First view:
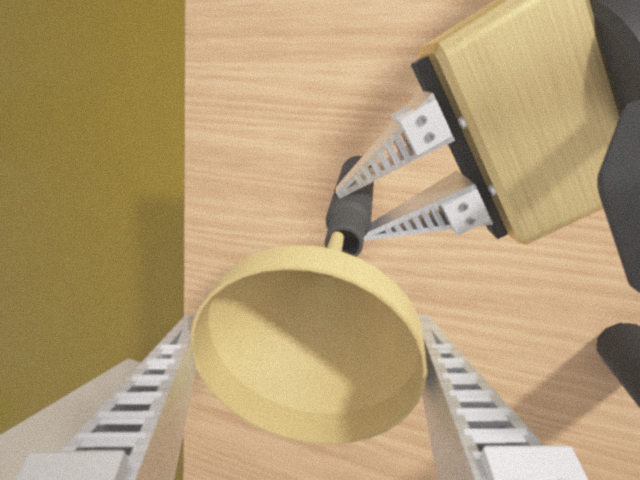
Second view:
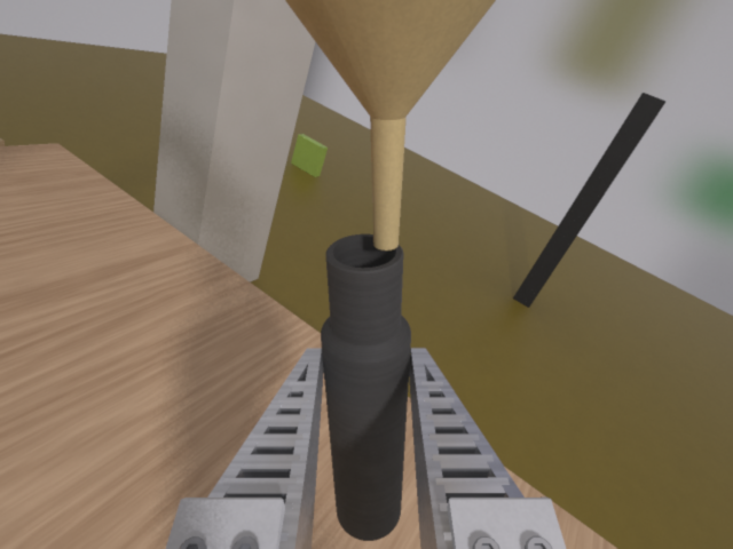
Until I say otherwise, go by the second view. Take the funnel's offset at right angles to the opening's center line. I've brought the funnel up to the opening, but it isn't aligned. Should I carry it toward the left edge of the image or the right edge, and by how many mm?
The left edge, 4.7 mm
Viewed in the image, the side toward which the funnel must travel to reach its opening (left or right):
Left
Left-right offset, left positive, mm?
-4.7 mm
